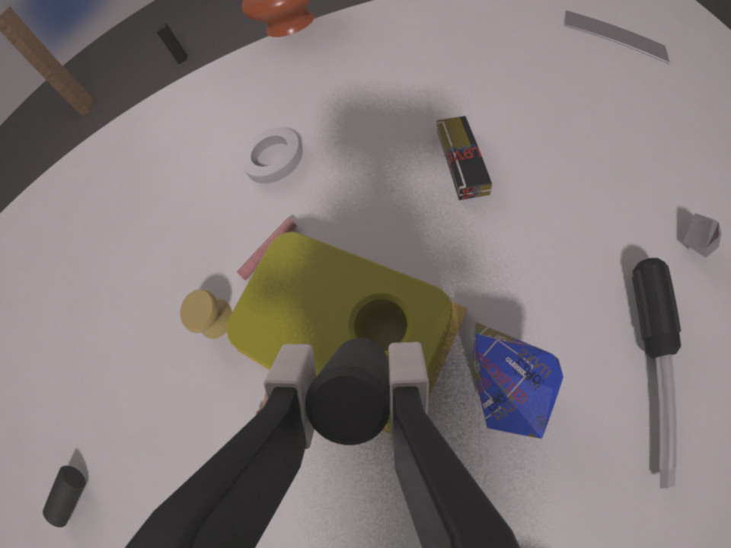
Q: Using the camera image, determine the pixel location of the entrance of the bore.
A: (379, 323)
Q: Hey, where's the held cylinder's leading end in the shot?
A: (360, 364)
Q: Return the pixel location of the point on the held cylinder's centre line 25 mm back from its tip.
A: (355, 380)
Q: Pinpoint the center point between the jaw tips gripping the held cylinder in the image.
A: (352, 377)
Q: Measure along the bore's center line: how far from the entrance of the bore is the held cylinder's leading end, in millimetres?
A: 6 mm
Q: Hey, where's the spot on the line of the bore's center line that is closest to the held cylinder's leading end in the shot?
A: (377, 320)
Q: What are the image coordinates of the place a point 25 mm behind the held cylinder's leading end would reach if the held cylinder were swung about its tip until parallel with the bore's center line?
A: (345, 354)
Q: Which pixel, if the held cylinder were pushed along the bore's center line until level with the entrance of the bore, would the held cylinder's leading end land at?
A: (363, 366)
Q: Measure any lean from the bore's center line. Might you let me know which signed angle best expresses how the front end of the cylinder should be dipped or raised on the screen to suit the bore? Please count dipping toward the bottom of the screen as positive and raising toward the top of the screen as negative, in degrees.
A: +19°
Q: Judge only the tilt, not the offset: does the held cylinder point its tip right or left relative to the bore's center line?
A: Left
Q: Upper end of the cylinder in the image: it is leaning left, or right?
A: right
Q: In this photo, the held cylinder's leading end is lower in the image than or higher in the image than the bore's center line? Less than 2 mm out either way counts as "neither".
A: Lower
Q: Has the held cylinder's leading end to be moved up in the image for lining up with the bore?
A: Yes
